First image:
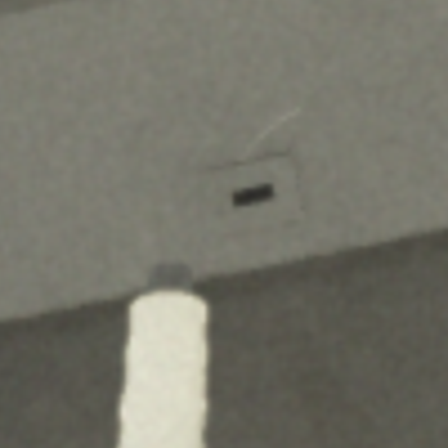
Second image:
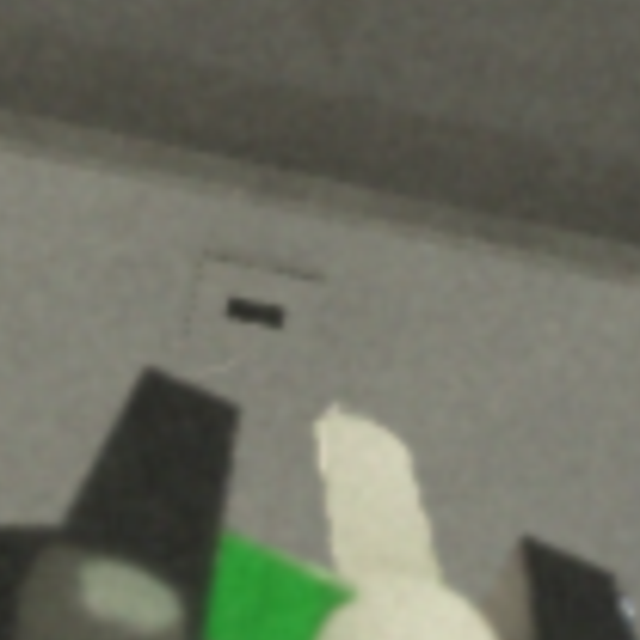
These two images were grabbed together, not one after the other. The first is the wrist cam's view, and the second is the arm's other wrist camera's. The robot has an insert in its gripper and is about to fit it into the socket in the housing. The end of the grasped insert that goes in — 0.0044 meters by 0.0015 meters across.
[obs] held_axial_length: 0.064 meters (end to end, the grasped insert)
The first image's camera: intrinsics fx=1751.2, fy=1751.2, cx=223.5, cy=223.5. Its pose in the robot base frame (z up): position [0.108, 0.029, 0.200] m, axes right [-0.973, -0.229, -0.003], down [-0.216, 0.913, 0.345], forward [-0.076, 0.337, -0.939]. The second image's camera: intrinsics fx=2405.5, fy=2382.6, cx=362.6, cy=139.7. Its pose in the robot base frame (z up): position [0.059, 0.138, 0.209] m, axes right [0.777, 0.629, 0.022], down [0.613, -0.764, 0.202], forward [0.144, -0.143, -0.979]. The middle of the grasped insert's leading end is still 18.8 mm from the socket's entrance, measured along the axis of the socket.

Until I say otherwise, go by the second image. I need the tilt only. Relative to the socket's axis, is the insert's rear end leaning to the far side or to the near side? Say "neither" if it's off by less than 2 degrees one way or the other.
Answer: Near side
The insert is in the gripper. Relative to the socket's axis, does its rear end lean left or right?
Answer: Right
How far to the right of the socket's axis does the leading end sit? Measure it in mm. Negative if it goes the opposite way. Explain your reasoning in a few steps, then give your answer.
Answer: Leading end at [356, 412], socket at [255, 312]
Gap along the axis ≈ 18.8 mm
Pushed straight in, it lands at [352, 343]
Its miss has a component of 96.7 px right
Scale that way ≈ 11.89 px/mm
Offset = 96.7 / 11.89 = 8.1 mm
Answer: 8.1
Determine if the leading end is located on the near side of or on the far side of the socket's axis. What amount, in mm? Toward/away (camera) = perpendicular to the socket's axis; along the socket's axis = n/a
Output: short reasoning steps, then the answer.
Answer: The second image: leading end at [356, 412], socket at [255, 312]
The first image: leading end at [171, 266], socket at [252, 195]
Let g be the gap along the axis, d the offset away from the second image's camera, and s the offset to the right in the second image
s ≈ 8.1 mm
In the second image it looks 7.1 mm out along the axis: 0.27 g + 0.96 d - 0.07 s = 7.1
In the first image it looks 6.9 mm out along the axis: 0.33 g - 0.87 d + 0.36 s = 6.9
Solving: g = 19.0 mm, d = 2.6 mm
Answer: 2.6 mm to the far side
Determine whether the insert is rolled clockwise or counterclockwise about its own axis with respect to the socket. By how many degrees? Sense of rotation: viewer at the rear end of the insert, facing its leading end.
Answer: Can't tell exactly from this view: probably between 22 degrees clockwise and 6 degrees counterclockwise. A closer look or another angle would help.
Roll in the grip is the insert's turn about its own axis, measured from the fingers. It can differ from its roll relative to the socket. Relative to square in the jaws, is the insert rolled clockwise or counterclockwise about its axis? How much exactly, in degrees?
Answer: Hard to tell from this view: somewhere between 11 degrees clockwise and 17 degrees counterclockwise. I'd look again from closer, or from another side.
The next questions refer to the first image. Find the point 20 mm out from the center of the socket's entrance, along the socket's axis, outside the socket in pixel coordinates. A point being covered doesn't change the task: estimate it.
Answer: [254, 260]
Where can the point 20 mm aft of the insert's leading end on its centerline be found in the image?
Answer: [166, 361]
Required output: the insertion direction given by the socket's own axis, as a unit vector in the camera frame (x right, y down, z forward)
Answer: [0.00, -0.35, 0.94]
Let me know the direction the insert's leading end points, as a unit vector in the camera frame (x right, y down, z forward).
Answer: [0.00, -0.42, 0.91]
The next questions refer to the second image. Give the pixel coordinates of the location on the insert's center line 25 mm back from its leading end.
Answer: [374, 503]
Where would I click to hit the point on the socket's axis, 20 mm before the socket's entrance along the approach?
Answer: [249, 384]
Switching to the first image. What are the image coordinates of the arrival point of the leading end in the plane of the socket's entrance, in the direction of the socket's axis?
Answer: [177, 204]
